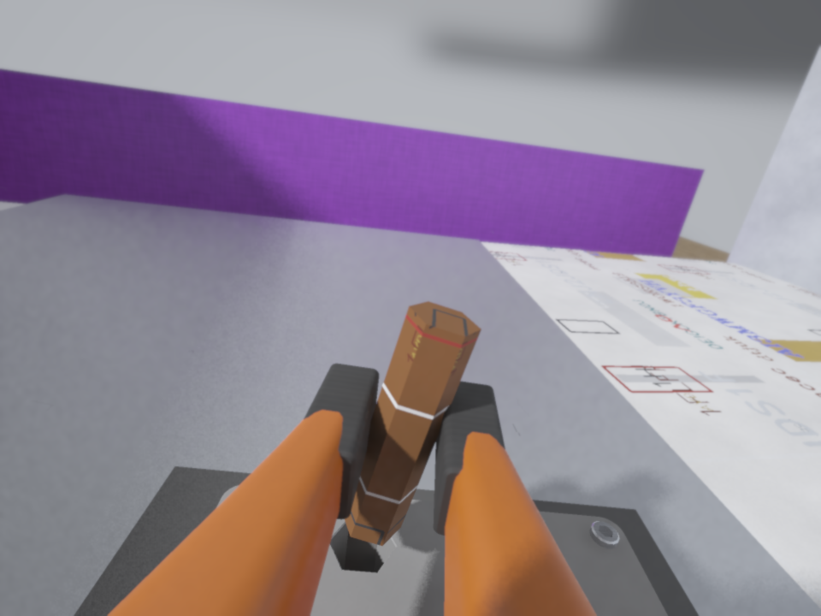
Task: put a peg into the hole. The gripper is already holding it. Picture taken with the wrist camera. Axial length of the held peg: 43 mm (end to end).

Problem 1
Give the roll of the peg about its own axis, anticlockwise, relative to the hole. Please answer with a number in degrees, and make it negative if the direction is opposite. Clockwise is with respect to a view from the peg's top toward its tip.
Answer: -5
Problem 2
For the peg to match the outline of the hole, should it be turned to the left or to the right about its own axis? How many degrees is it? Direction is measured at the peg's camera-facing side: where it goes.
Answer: 5° right
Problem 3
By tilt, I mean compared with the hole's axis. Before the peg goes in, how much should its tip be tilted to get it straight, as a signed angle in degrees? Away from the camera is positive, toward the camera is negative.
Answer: +2°
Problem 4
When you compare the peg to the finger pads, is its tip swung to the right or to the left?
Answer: Left
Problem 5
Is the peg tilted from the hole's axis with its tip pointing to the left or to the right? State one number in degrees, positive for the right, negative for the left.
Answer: -10
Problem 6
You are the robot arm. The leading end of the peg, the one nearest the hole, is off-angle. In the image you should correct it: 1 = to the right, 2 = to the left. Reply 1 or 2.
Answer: 1
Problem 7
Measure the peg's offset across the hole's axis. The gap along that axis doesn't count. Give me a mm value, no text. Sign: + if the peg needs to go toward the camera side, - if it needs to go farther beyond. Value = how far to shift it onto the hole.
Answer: -1
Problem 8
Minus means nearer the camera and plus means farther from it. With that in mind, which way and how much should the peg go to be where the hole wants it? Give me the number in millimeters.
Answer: +1 mm
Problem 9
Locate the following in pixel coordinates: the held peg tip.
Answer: (371, 518)
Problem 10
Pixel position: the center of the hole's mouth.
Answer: (362, 543)
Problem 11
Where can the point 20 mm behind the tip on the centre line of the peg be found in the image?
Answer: (401, 435)
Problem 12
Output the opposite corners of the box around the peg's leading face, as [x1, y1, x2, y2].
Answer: [342, 494, 399, 545]
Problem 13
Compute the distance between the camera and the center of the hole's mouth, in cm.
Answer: 9.9 cm
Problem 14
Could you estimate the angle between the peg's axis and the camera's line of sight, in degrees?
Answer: 44
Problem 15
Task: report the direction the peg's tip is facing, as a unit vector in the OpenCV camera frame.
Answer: [-0.30, 0.89, 0.34]
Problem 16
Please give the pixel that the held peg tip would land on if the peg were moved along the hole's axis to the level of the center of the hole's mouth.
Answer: (366, 549)
